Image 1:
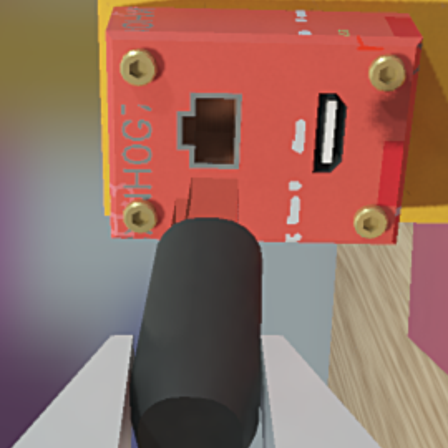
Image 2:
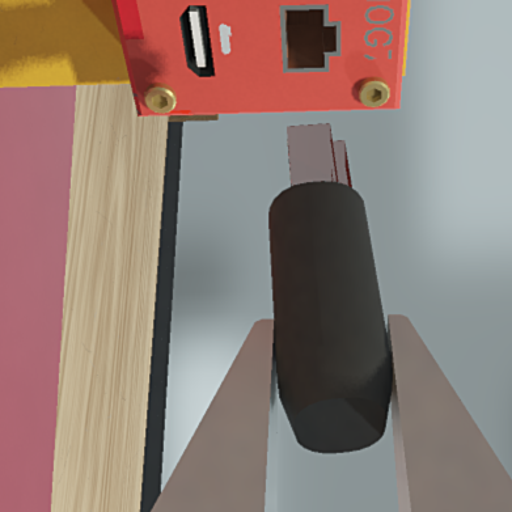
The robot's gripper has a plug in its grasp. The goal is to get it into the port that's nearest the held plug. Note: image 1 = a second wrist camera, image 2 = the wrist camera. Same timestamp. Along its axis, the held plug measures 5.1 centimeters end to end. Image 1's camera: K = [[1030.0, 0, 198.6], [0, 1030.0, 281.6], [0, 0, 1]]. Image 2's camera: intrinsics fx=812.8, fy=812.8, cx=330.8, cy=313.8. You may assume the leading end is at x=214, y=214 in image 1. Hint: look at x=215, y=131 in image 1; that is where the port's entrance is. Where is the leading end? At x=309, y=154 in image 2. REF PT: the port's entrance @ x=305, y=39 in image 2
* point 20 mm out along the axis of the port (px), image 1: x=214, y=179
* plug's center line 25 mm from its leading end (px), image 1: x=204, y=307
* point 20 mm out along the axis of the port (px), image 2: x=307, y=107
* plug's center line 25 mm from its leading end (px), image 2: x=322, y=269
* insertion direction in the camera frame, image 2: [-0.04, -0.77, 0.63]
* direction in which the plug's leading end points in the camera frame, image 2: [-0.09, -0.75, 0.65]
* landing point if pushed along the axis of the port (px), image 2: x=305, y=39
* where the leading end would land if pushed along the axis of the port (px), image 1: x=215, y=131
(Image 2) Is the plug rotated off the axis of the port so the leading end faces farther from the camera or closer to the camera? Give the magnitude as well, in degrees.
1° farther
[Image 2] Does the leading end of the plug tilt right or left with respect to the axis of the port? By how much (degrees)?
3° left
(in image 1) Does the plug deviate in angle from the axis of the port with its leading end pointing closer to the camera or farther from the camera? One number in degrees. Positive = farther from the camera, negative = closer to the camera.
-1
